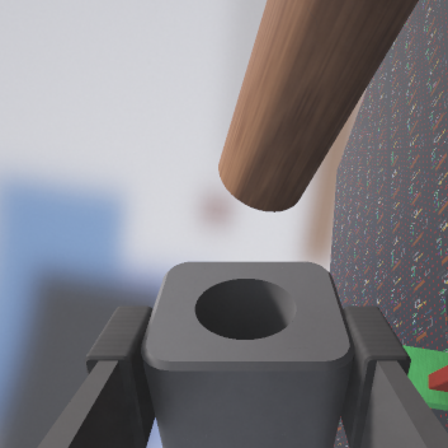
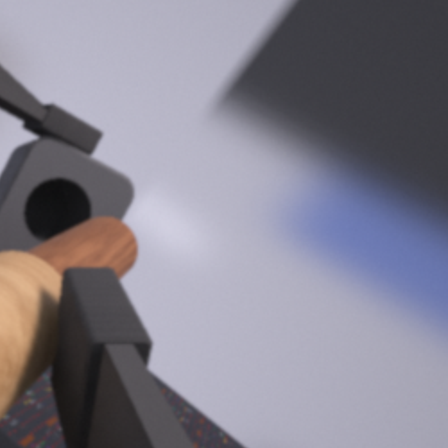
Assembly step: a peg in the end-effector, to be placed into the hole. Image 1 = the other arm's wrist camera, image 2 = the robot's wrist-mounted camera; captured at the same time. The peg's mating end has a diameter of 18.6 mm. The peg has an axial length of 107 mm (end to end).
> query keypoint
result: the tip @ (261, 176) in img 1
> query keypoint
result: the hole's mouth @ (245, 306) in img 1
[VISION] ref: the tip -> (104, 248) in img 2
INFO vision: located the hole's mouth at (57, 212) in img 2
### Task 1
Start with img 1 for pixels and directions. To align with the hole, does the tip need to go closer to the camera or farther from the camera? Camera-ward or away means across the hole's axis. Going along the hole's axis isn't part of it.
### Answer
Closer
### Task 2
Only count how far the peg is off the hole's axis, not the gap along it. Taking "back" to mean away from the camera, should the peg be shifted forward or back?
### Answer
forward
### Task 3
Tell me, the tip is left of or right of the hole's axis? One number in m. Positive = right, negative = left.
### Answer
0.0033
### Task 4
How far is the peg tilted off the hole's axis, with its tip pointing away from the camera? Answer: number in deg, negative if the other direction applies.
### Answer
26
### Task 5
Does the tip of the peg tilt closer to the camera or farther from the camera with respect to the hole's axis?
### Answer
Farther
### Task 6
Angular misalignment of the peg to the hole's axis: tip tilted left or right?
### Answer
Left
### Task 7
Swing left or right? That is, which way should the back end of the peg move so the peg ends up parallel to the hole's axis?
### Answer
Left
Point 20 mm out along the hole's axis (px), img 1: (245, 222)
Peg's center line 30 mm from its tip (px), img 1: (328, 24)
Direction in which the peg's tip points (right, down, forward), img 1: [-0.29, 0.44, 0.85]
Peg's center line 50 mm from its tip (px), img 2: (40, 294)
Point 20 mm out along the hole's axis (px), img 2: (70, 217)
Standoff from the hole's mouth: 0.0246 m
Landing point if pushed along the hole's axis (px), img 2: (84, 238)
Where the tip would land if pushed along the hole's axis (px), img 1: (259, 276)
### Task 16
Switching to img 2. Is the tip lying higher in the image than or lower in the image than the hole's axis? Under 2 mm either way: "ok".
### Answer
Lower
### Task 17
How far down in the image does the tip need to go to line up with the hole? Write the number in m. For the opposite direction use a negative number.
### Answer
-0.0086
